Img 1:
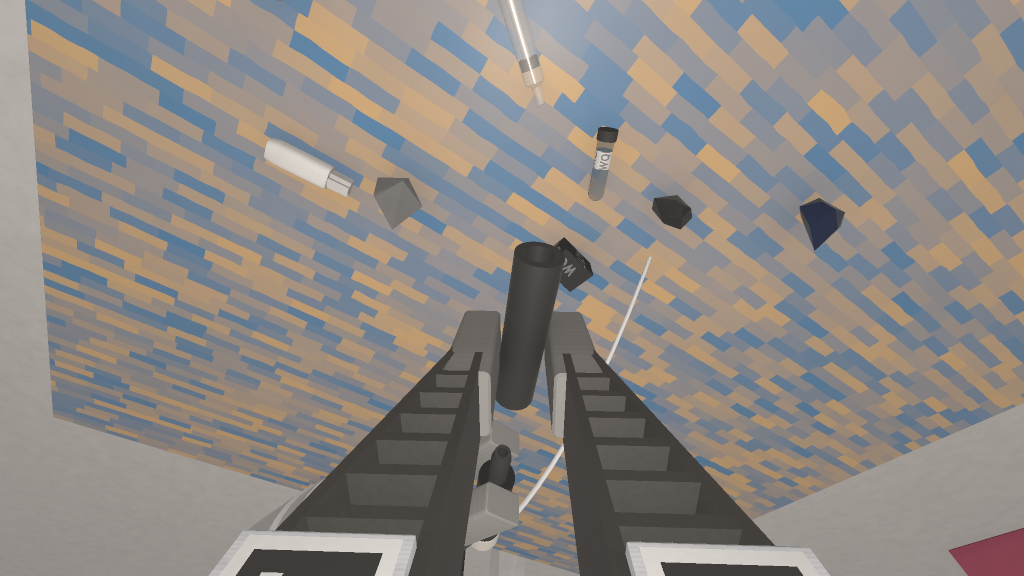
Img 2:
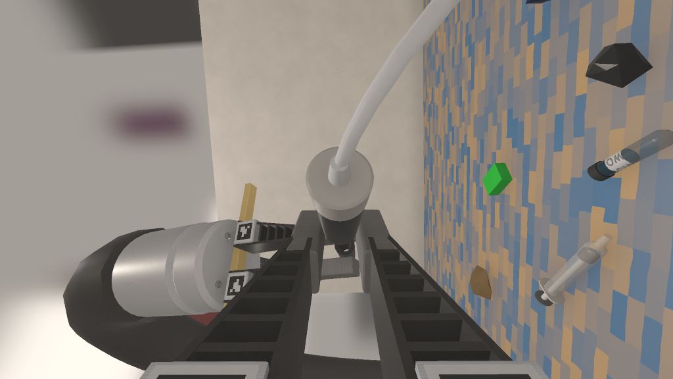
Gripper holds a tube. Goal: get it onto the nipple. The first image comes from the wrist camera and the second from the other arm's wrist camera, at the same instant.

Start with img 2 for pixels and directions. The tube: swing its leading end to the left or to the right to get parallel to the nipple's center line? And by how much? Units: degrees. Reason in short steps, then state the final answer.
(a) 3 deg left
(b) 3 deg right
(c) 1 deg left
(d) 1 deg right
Leading end at (344, 244)
30 mm back along its center line: (346, 251)
If it were straight, that would be at (343, 250)
The difference has a component of 2.7 px to the right
At about 1.47 px/mm, that's 2.7 / 1.47 = 1.8 mm
Its tail end leans asin(1.8 / 30) = 3° that way, so its leading end points to the left
Final answer: b

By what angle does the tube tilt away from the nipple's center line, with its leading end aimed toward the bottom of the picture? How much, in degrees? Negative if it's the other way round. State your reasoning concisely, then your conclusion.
Leading end at (344, 244)
30 mm back along its center line: (346, 251)
If it were straight, that would be at (343, 250)
The difference has a component of 0.9 px toward the bottom of the picture
At about 1.5 px/mm, that's 0.9 / 1.5 = 0.6 mm
Its tail end leans asin(0.6 / 30) = 1° that way, so its leading end points toward the top of the picture
Final answer: -1

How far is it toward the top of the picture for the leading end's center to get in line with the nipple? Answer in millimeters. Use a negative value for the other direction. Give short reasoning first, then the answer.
Leading end at (344, 244), nipple at (340, 235)
Gap along the axis ≈ 28.7 mm
Pushed straight on, it lands at (345, 236)
Its miss has a component of 1.2 px toward the bottom of the picture
Scale that way ≈ 2.16 px/mm
Offset = 1.2 / 2.16 = 0.6 mm
Final answer: +0.6

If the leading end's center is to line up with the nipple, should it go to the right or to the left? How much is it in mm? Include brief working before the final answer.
Leading end at (344, 244), nipple at (340, 235)
Gap along the axis ≈ 28.7 mm
Pushed straight on, it lands at (345, 236)
Its miss has a component of 5.0 px to the right
Scale that way ≈ 2.15 px/mm
Offset = 5.0 / 2.15 = 2.3 mm
Final answer: 2.3 mm left

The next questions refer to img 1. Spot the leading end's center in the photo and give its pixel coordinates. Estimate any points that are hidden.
(513, 394)

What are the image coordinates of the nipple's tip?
(502, 452)

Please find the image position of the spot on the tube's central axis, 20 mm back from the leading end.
(522, 345)

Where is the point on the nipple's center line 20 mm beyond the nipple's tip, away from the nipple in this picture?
(511, 418)

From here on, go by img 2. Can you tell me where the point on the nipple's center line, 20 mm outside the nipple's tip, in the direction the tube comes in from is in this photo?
(340, 241)

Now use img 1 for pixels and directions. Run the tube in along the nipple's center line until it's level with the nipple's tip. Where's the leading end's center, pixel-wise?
(501, 445)

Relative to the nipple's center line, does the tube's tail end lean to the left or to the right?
Left

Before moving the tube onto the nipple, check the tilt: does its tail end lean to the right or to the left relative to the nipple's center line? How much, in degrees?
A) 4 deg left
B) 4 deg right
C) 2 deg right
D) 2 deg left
D
